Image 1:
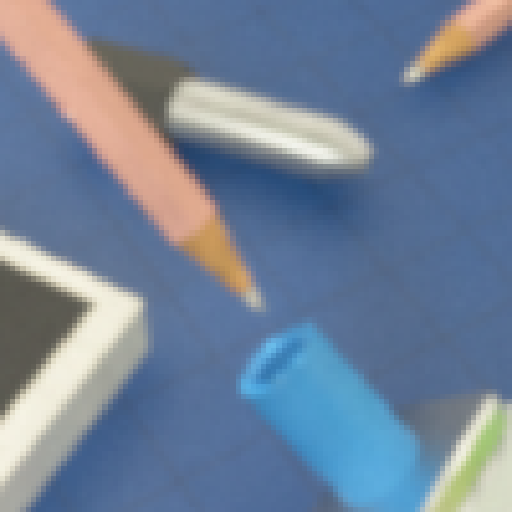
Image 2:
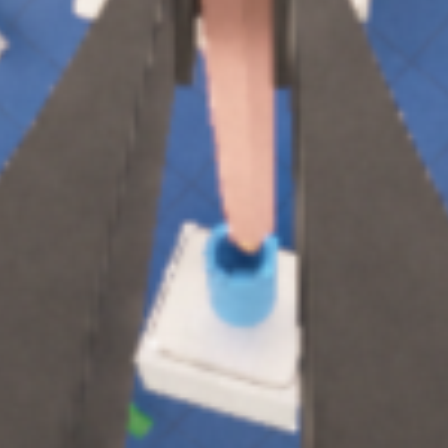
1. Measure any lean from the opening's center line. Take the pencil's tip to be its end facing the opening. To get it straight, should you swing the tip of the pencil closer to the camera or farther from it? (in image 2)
closer
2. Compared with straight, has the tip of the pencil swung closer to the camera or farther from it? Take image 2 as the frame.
farther
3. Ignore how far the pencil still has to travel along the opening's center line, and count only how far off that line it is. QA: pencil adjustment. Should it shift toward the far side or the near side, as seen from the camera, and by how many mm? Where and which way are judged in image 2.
Far side, 3.1 mm
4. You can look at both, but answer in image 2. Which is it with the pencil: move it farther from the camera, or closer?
Move it farther from the camera, 3.1 mm.
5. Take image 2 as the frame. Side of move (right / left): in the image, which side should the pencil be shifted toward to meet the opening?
Left
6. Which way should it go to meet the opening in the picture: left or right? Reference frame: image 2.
Left
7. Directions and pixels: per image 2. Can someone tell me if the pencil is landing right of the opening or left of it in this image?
It's landing right of it.
